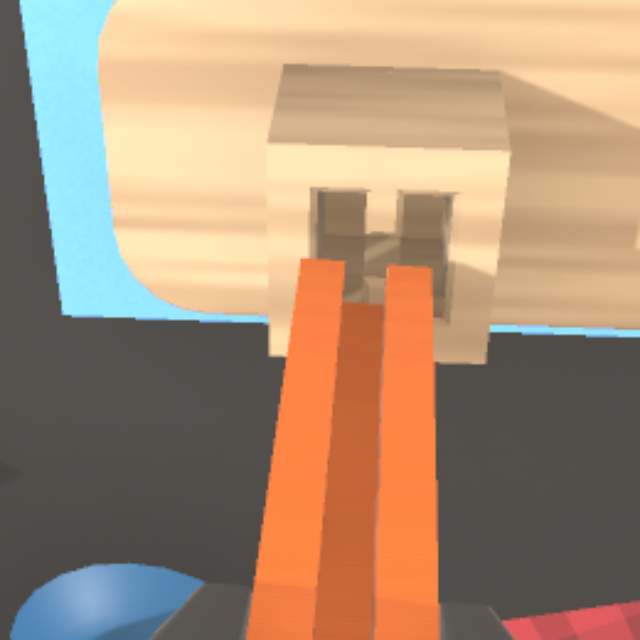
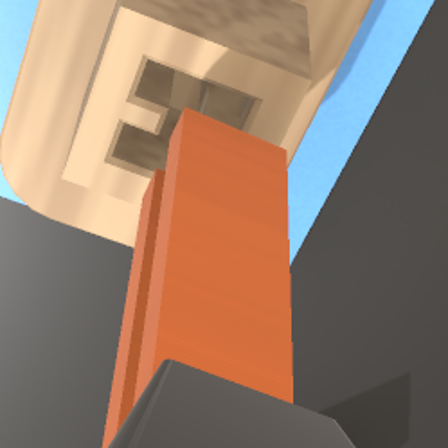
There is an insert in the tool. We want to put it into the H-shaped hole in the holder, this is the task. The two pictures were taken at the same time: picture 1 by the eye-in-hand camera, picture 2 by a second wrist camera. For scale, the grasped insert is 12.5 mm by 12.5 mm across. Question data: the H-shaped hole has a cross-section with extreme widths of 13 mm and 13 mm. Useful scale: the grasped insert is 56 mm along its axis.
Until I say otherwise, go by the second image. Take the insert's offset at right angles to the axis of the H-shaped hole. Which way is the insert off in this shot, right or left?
It's off to the right.
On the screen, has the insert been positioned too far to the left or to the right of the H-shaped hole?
It has been positioned too far to the right.
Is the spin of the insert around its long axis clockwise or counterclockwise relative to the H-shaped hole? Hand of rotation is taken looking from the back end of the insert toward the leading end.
clockwise
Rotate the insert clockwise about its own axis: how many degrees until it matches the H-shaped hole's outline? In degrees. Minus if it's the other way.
-2
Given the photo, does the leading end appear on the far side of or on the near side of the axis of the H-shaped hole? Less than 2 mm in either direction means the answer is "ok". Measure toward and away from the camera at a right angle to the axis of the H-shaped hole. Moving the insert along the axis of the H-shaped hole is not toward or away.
far side
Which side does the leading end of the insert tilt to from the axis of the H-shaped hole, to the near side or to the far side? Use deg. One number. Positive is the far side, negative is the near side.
0
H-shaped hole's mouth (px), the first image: (382, 260)
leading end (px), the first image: (361, 321)
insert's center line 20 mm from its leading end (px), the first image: (353, 437)
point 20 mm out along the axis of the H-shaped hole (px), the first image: (377, 368)
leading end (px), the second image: (213, 174)
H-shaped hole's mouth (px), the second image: (181, 131)
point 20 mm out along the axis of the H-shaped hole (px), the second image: (169, 225)
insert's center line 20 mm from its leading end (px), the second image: (205, 273)
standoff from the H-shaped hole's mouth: 3.5 mm
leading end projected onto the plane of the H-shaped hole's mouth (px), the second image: (214, 158)
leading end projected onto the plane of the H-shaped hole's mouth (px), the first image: (362, 303)
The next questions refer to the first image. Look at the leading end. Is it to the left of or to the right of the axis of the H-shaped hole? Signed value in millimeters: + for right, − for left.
-1.7
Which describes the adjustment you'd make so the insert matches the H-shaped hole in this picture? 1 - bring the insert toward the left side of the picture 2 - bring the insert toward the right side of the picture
2
